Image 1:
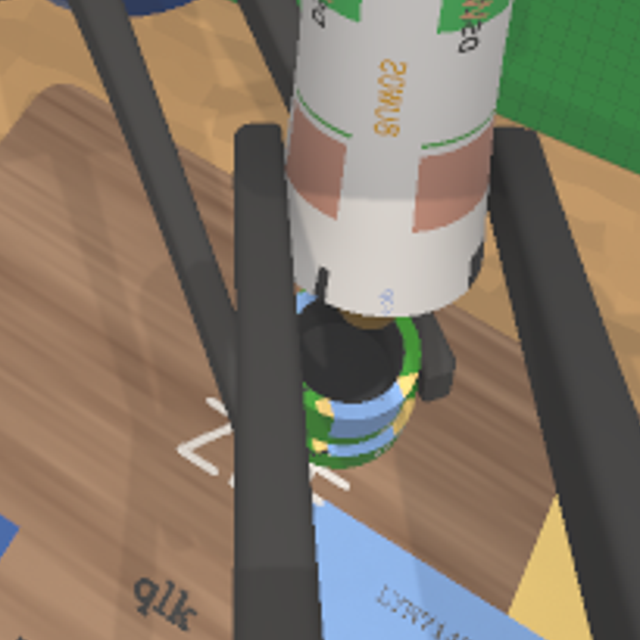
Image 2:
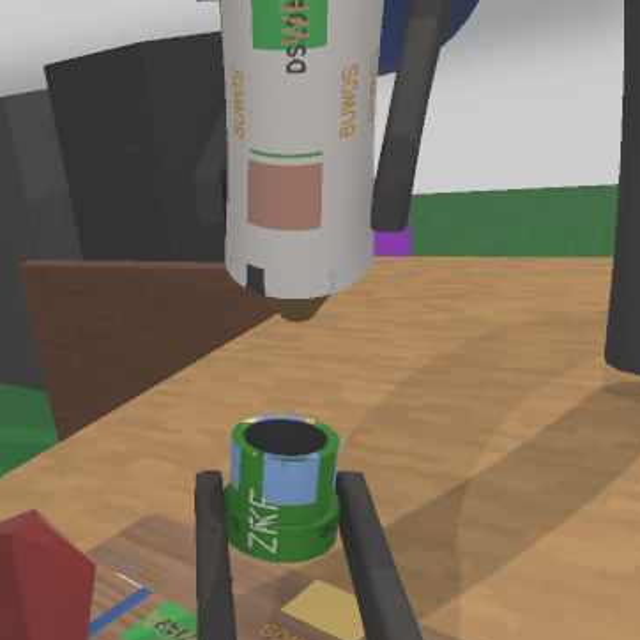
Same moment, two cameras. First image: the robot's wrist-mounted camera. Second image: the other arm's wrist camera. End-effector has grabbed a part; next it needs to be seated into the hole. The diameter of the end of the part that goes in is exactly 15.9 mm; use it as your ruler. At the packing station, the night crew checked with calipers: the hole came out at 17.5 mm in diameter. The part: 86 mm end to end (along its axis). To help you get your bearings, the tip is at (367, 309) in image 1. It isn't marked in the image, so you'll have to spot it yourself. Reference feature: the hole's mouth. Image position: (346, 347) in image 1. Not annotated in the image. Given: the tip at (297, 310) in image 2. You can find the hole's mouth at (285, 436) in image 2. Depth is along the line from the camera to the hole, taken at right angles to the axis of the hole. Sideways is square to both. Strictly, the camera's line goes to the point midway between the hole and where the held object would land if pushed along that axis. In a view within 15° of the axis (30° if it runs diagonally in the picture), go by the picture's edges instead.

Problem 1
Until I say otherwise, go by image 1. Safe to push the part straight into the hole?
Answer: No. Swing the part's tail end 7 deg to the right and 21 deg nearer to the camera, pivoting on its tip. Move the part 1.1 mm to the left and 3.5 mm further from the camera. Then slide it straight in.
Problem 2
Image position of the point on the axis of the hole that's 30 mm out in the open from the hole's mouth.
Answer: (369, 274)
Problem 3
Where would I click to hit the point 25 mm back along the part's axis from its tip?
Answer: (383, 173)
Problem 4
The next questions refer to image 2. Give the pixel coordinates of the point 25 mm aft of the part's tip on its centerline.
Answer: (298, 199)
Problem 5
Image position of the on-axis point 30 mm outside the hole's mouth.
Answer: (295, 299)
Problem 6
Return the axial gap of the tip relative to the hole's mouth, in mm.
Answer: 26.6
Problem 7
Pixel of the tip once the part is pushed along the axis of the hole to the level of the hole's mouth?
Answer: (288, 429)
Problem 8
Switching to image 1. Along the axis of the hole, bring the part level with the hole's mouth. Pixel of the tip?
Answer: (347, 370)
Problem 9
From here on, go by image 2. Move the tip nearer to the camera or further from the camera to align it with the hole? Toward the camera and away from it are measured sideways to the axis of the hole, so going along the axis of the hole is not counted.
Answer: nearer
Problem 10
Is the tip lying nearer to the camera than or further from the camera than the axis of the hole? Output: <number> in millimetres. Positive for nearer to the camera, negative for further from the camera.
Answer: -3.7
